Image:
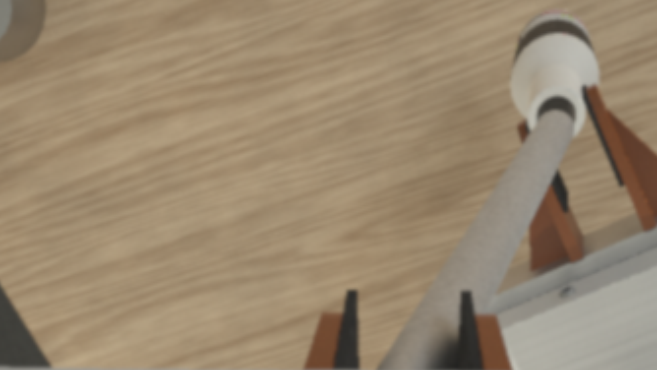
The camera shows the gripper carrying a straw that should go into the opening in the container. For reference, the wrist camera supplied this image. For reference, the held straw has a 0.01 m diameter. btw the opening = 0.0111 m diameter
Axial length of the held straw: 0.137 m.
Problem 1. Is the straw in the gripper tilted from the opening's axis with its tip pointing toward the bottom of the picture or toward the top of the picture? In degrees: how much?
Up, 2°
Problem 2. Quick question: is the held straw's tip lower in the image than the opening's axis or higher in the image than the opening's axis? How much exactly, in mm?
0.0 mm
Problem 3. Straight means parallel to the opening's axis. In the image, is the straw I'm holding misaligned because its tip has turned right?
Yes
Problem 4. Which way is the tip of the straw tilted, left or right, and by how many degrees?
Right, 10 degrees
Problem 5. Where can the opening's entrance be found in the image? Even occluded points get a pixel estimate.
[556, 116]
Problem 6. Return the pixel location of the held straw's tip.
[554, 130]
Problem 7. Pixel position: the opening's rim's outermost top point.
[558, 95]
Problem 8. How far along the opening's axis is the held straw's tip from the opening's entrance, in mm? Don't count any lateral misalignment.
Hard to tell from nearly end-on: about 9 to 33 mm. A side view would help.
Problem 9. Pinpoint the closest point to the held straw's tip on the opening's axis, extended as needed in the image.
[556, 130]
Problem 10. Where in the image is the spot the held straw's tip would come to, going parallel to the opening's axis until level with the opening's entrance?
[554, 116]
